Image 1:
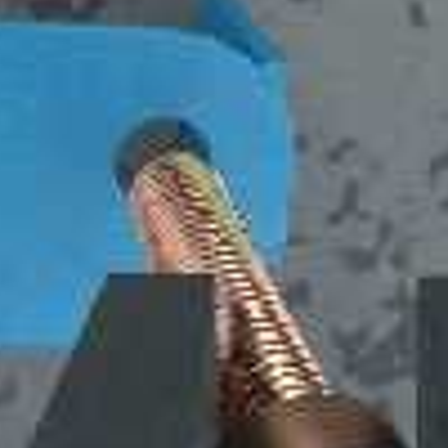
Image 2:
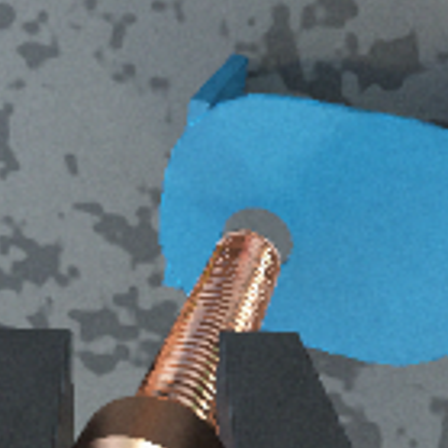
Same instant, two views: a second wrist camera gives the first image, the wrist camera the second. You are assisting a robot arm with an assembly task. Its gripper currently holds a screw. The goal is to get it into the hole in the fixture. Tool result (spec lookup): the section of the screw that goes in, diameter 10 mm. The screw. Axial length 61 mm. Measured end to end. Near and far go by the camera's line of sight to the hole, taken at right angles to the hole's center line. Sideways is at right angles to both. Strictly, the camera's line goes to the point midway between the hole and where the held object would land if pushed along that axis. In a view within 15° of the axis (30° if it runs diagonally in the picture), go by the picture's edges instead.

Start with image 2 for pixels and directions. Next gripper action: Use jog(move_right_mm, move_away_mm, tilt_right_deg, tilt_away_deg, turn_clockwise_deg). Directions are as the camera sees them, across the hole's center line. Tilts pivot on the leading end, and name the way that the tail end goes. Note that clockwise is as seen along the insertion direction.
jog(0.0, 0.3, 0, 0, 0)
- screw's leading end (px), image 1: (175, 194)
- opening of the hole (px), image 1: (163, 163)
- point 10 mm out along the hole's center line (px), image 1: (178, 198)
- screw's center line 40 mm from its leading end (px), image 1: (263, 396)
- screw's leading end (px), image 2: (247, 260)
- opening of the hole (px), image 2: (256, 241)
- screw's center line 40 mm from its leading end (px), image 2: (183, 401)
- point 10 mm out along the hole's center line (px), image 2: (244, 267)
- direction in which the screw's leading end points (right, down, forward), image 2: [0.34, -0.25, 0.91]
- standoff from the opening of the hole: 0.82 cm
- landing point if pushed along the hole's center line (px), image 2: (256, 240)
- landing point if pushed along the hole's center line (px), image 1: (162, 165)
